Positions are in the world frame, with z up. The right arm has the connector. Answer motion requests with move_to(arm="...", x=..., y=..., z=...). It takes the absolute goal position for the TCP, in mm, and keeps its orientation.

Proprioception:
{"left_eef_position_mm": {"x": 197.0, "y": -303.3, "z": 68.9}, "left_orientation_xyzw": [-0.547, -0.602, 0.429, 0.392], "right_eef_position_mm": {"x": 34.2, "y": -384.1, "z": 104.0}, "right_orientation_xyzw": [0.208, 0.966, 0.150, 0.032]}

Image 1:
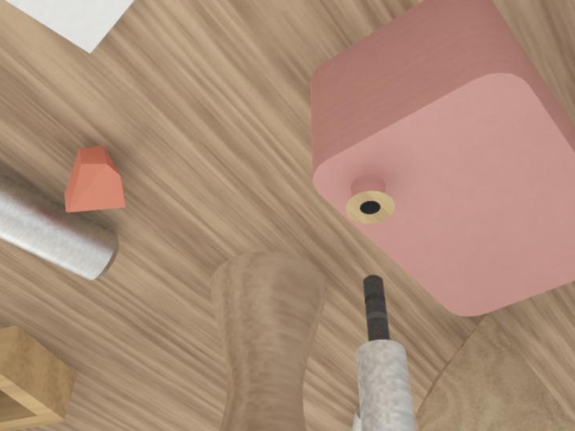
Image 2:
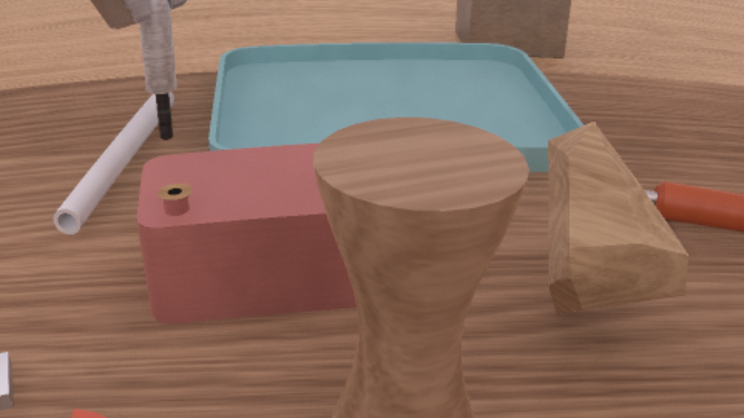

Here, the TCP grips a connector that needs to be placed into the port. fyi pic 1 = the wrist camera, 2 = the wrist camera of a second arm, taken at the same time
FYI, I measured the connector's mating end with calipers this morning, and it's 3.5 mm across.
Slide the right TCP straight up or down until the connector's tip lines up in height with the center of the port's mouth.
move_to(arm="right", x=34.2, y=-384.1, z=87.6)
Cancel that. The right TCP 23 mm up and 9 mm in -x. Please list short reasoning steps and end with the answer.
Now at {"x": 34.2, "y": -384.1, "z": 104.0}
Move by {"x": -9.0, "y": 0.0, "z": 23.0}
x: 34.2 - 9.0 = 25.2
y: -384.1 + 0.0 = -384.1
z: 104.0 + 23.0 = 127.0
Final answer: move_to(arm="right", x=25.2, y=-384.1, z=127.0)
